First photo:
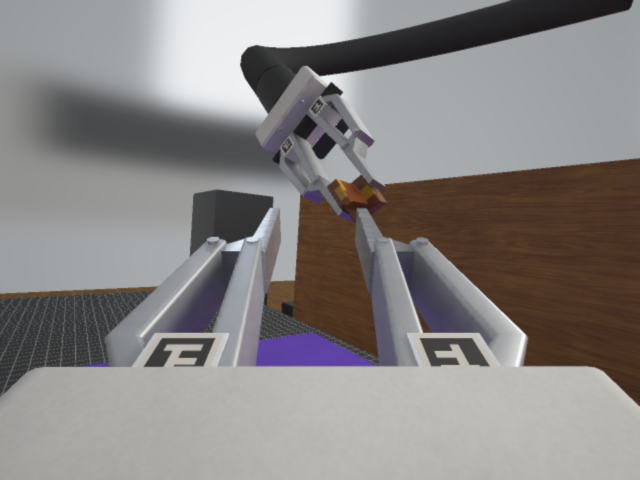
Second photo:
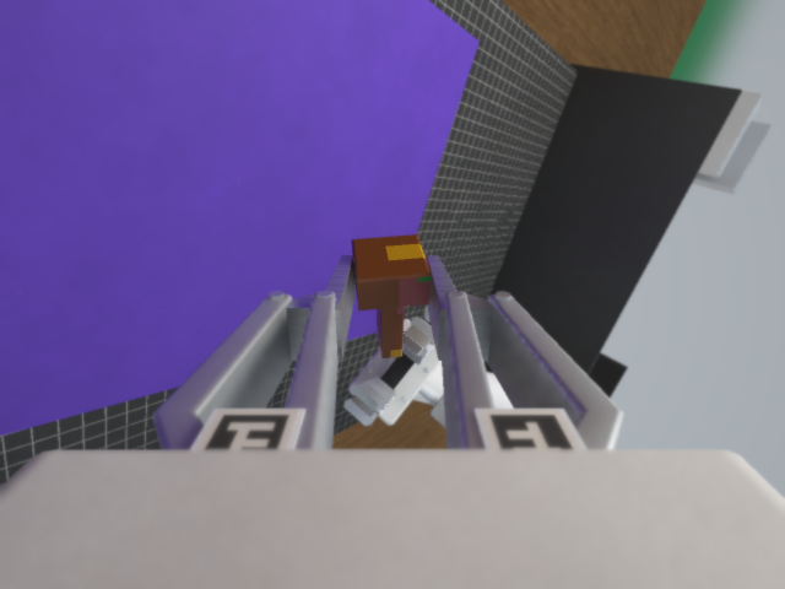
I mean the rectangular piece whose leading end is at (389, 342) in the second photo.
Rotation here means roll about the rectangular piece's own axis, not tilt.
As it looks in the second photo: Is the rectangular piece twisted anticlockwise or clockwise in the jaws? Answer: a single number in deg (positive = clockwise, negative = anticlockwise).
-8
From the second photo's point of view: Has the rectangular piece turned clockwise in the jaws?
No
